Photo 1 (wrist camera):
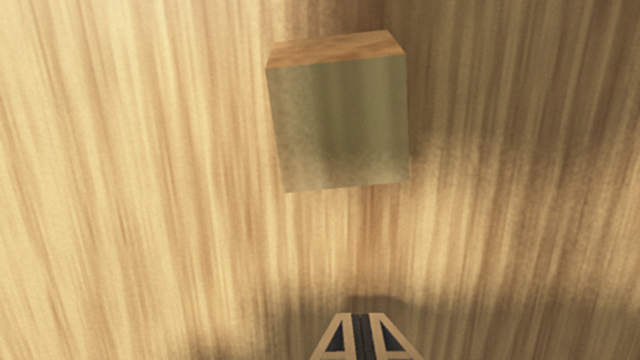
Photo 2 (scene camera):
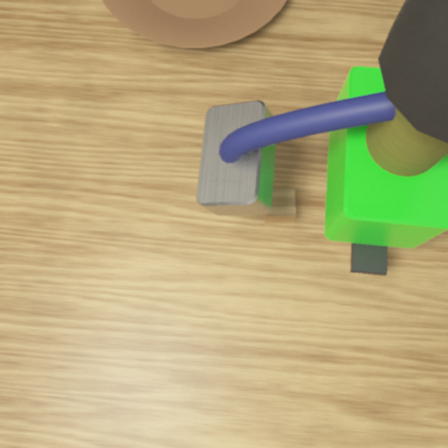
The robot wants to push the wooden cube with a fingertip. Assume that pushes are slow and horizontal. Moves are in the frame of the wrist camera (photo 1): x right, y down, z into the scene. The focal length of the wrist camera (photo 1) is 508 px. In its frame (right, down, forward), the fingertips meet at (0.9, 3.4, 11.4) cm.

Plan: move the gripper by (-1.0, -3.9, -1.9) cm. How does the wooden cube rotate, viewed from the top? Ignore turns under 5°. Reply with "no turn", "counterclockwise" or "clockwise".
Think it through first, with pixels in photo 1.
The push goes from (358, 332) to (314, 152).
In photo 1, it goes mostly up.
The center of mass is at (338, 107).
The push's line passes left of the center of mass.
Pushing up, left of the center of mass, turns it clockwise.
Answer: clockwise

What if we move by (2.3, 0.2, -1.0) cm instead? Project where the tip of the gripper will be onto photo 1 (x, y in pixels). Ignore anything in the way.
(473, 353)
